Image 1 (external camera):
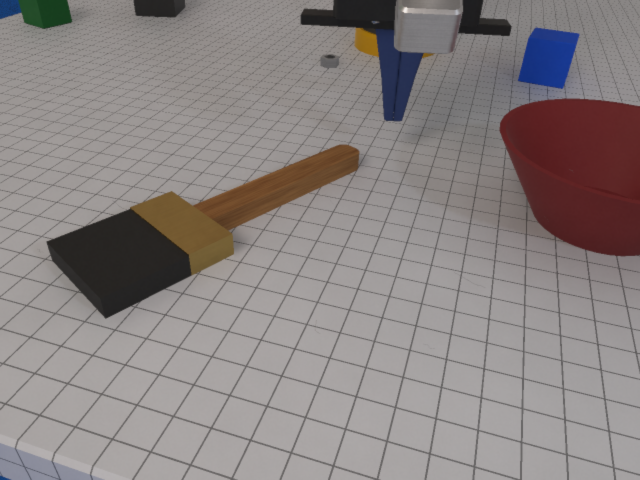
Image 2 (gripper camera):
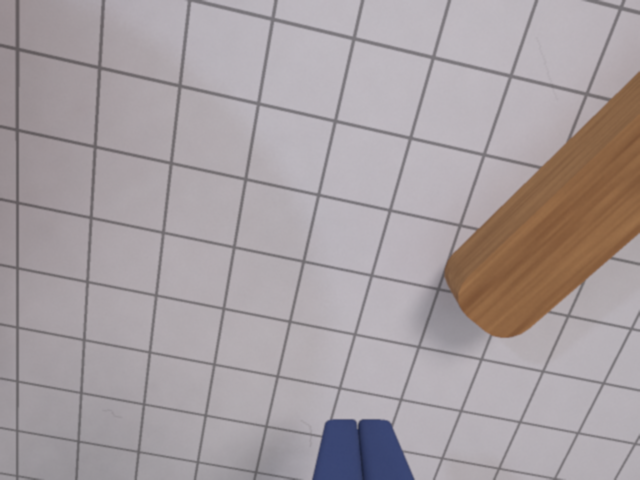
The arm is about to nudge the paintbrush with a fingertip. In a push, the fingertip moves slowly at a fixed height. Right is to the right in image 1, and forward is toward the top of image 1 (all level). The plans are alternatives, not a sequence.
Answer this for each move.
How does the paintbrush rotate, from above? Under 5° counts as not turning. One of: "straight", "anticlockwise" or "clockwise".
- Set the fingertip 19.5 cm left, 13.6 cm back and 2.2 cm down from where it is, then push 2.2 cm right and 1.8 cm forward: straight
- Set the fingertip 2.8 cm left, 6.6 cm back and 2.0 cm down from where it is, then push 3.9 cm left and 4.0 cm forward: anticlockwise
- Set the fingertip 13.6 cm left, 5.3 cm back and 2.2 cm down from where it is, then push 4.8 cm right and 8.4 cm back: clockwise
